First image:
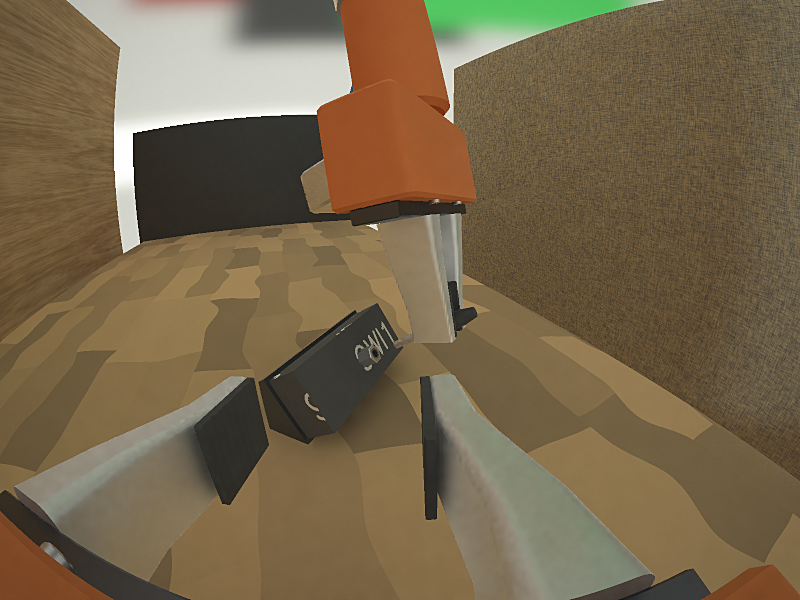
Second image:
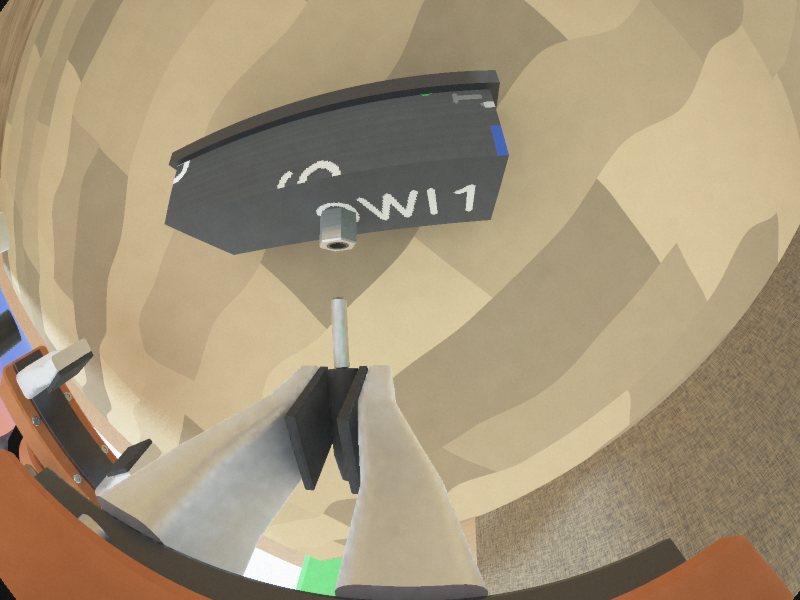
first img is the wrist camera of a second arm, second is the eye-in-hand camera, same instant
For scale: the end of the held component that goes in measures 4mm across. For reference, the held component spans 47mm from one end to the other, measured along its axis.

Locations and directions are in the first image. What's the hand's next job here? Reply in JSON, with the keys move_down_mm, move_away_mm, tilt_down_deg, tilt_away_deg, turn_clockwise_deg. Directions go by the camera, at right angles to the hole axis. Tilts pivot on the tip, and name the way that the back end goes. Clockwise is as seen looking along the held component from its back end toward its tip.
{"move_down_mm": 0.1, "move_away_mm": 0.0, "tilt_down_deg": 0, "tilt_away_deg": 0, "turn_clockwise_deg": 0}
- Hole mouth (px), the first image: (375, 353)
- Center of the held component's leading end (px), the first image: (395, 345)
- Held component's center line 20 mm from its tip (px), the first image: (426, 332)
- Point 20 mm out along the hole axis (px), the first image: (404, 341)
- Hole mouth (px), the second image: (337, 245)
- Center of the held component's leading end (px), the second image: (338, 297)
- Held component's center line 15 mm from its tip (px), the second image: (341, 357)
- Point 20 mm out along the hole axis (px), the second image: (339, 321)
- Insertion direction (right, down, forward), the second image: [-0.07, -0.98, 0.16]
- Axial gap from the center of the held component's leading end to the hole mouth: 14 mm
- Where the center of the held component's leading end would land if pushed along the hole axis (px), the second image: (337, 245)
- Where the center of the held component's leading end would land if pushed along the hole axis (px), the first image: (375, 353)
